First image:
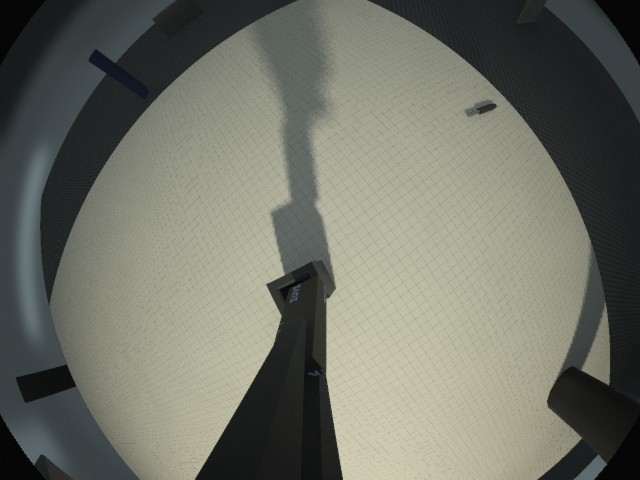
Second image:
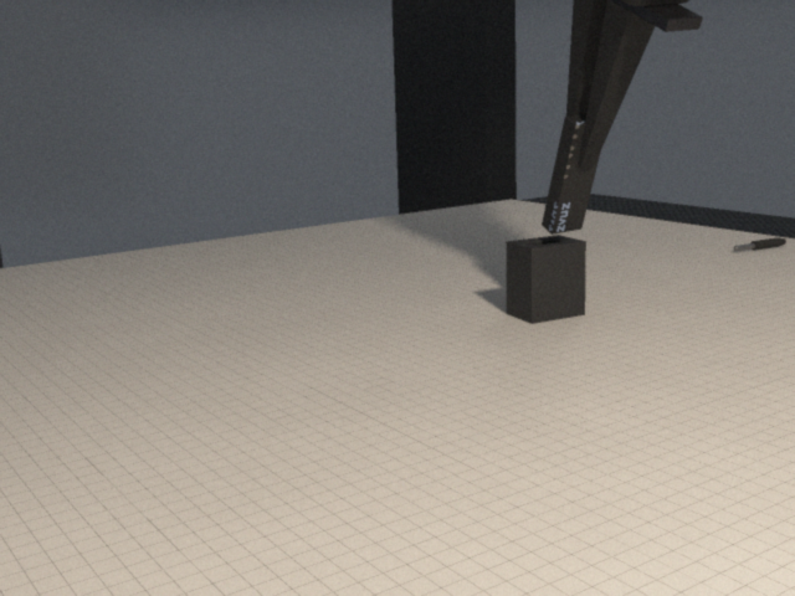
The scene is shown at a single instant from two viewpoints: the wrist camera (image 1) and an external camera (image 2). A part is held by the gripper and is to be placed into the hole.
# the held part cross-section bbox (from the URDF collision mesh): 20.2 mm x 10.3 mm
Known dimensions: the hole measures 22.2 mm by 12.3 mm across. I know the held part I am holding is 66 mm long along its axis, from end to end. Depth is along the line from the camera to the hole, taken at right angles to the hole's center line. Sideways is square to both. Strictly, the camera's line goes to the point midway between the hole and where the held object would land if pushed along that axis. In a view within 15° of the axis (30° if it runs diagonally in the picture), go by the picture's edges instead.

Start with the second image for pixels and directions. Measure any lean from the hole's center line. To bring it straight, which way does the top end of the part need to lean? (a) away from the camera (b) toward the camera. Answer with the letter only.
a

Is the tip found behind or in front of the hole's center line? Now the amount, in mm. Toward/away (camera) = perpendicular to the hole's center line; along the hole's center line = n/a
4.4 mm behind

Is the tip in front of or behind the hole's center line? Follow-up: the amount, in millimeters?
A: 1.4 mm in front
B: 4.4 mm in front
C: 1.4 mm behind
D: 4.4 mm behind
D

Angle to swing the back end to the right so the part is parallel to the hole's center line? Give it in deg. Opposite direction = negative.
-11

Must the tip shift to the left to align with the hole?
Yes
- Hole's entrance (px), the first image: [296, 290]
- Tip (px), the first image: [307, 288]
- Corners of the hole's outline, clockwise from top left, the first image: [278, 289], [307, 275], [315, 292], [286, 305]
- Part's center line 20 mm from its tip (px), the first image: [305, 306]
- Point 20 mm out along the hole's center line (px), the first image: [287, 296]
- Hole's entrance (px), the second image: [545, 241]
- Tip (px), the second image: [561, 227]
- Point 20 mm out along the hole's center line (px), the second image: [545, 205]
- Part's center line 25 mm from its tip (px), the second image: [570, 187]
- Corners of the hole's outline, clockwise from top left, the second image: [522, 241], [555, 237], [568, 240], [535, 245]
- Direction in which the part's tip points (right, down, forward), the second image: [-0.10, 0.81, 0.57]
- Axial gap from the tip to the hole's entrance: 7.0 mm
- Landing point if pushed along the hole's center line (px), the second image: [561, 239]
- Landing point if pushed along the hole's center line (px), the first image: [310, 286]

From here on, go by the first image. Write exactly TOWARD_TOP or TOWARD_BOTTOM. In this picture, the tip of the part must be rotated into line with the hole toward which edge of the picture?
TOWARD_BOTTOM
